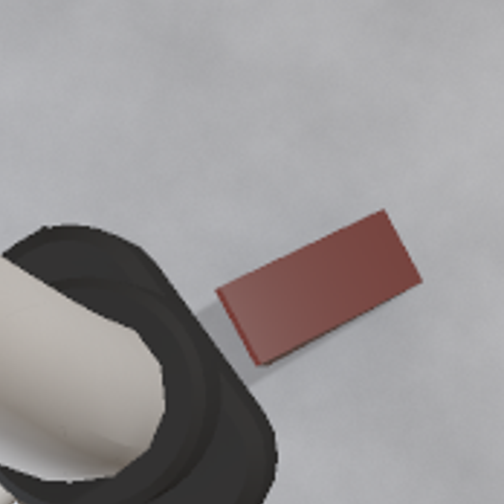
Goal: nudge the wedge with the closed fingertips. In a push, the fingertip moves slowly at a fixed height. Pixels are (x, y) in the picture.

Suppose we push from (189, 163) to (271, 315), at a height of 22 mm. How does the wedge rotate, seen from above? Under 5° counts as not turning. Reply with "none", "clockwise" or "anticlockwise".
anticlockwise
